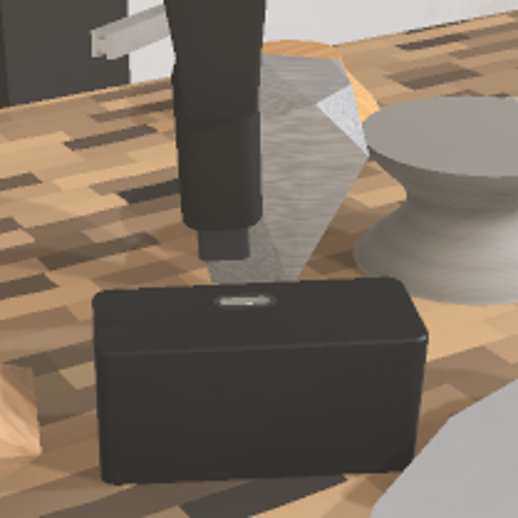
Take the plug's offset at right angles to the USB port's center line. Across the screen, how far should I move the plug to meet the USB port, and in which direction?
3.5 mm to the right

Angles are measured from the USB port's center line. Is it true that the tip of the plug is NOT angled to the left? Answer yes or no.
yes

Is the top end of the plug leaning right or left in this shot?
Left.

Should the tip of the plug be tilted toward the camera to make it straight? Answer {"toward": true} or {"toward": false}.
{"toward": true}

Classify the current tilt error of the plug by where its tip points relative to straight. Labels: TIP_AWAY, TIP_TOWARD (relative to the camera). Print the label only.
TIP_AWAY

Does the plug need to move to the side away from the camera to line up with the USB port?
Yes

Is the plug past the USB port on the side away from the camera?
No

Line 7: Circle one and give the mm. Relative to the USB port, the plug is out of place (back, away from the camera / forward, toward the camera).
Forward, toward the camera, 5.6 mm
